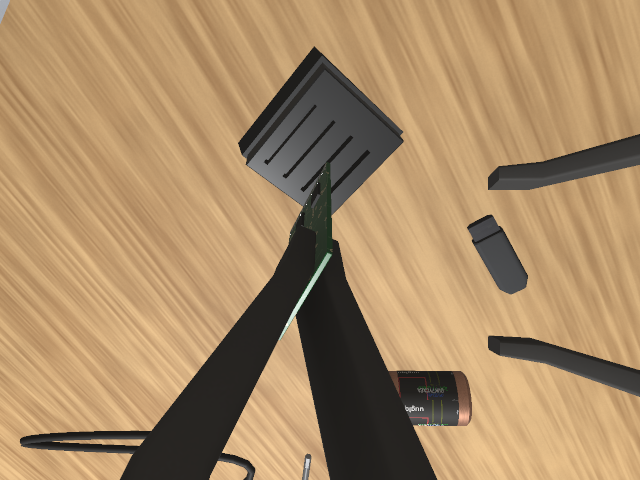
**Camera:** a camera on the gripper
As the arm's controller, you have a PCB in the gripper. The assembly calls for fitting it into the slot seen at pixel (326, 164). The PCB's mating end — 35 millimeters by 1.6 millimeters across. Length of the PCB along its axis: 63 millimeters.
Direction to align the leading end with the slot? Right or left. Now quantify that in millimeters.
9.7 mm right

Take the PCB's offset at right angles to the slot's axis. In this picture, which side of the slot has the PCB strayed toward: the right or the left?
It has strayed toward the left.

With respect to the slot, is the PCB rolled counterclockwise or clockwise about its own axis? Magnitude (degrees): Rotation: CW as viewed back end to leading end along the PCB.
15° counterclockwise

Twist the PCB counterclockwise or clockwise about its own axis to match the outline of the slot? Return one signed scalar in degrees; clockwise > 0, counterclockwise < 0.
15

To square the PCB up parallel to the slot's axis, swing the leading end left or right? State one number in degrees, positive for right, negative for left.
-5

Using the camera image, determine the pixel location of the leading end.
(309, 198)

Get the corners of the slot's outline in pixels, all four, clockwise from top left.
(349, 134), (353, 137), (303, 192), (300, 189)

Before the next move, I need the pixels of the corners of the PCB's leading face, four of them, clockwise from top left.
(326, 161), (330, 163), (293, 232), (290, 231)

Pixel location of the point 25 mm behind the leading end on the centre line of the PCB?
(307, 230)

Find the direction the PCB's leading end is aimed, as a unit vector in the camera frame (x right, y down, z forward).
[0.01, -0.53, 0.85]

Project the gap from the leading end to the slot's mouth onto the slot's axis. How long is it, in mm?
34.4 mm

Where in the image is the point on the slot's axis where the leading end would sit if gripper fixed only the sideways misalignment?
(333, 196)

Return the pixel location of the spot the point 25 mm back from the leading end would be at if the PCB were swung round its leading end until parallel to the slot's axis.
(312, 230)

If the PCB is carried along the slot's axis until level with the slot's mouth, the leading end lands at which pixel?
(305, 166)

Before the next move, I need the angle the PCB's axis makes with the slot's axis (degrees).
5
